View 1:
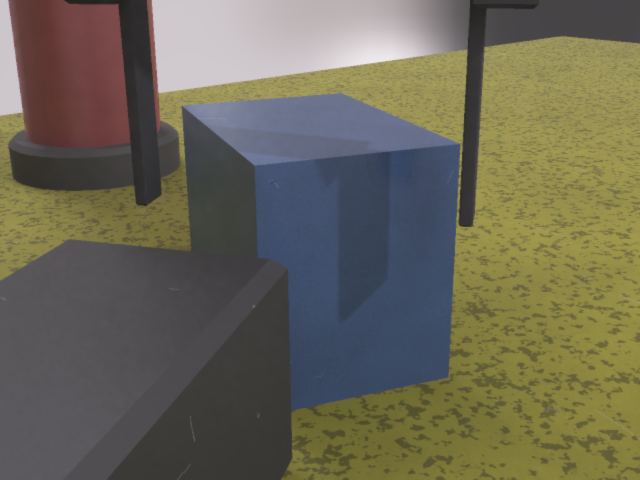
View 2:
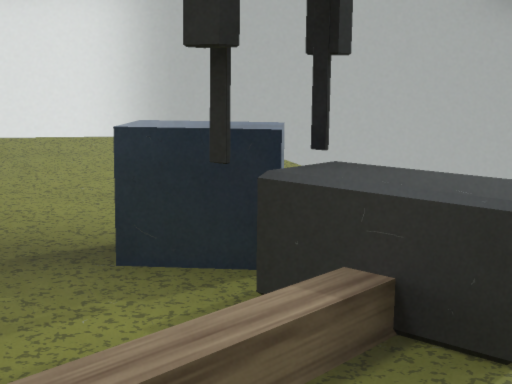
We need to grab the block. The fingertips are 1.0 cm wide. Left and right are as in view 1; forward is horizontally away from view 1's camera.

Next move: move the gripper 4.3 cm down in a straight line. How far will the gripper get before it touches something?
All the way
